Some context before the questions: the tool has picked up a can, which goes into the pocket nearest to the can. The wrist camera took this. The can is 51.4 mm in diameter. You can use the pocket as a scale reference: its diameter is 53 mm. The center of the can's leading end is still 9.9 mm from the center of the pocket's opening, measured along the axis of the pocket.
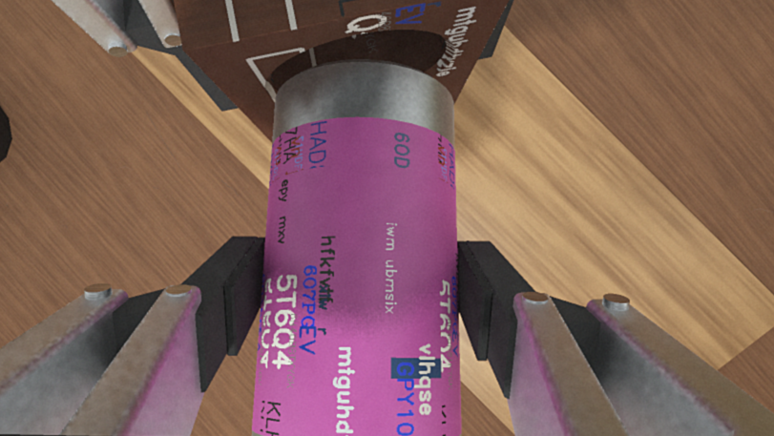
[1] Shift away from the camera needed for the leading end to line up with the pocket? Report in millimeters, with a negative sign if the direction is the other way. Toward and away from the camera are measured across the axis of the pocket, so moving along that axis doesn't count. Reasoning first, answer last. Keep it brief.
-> Leading end at (364, 103), pocket at (360, 74)
Gap along the axis ≈ 9.9 mm
Pushed straight in, it lands at (358, 71)
Its miss has a component of 3.6 px closer to the camera
Scale that way ≈ 1.16 px/mm
Offset = 3.6 / 1.16 = 3.1 mm
=> 3.1

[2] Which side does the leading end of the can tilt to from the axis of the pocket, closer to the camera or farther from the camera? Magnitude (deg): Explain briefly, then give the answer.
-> If it were straight, the can would be seen about 74° from end-on
It's seen about 63° from end-on
Its rear end leans 74 - 63 = 11° closer to the camera, so its leading end points farther from the camera
=> Farther, 11°

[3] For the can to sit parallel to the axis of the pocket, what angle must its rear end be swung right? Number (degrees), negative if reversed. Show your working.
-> Leading end at (364, 103)
50 mm back along its center line: (360, 273)
If it were straight, that would be at (398, 272)
The difference has a component of 36.4 px left
At about 3.6 px/mm, that's 36.4 / 3.6 = 10.1 mm
Its rear end leans asin(10.1 / 50) = 12° that way, so its leading end points right
=> 12
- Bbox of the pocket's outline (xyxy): [272, 33, 447, 104]
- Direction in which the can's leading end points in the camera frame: [0.02, -0.97, 0.25]
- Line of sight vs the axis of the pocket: 71°
